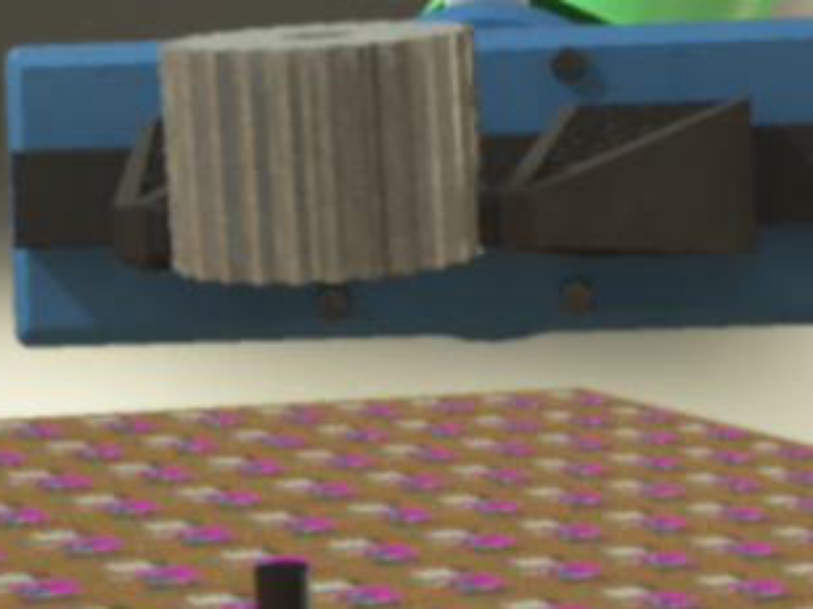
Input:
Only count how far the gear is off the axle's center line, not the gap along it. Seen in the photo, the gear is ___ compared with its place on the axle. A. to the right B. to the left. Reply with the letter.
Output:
A

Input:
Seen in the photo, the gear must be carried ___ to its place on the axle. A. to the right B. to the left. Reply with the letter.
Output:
B
